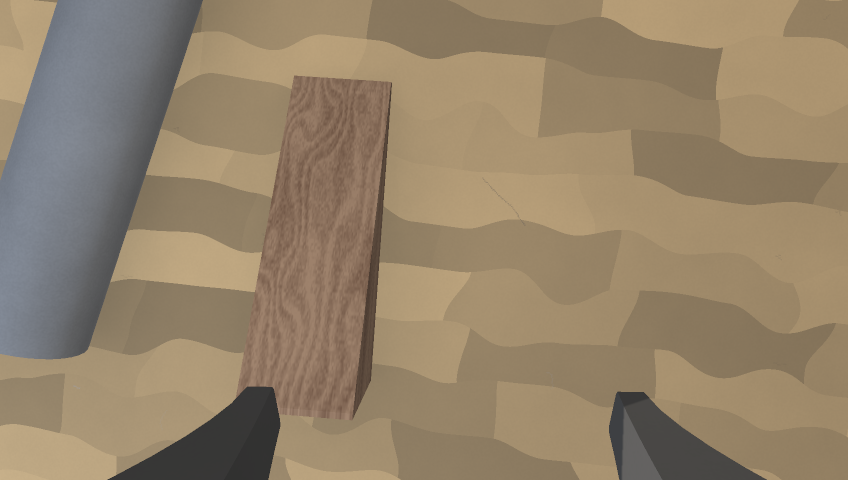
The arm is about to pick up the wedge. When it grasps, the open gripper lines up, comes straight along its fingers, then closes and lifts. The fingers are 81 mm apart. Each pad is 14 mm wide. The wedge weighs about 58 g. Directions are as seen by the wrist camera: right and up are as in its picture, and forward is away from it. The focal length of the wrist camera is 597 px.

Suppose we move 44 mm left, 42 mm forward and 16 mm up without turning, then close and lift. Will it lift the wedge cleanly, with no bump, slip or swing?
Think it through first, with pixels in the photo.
Open fingertips: [170, 317] and [427, 319]
Their height above the table: 36 mm
Way in: clear.
The fingers overlap it by 7 mm from their tips.
Width at the pads: 36 mm
Once gripped, the pads press on it about 10° from head-on.
Weight: about 58 g
Center of mass: [322, 276]
The pads can hold that.
Answer: Yes
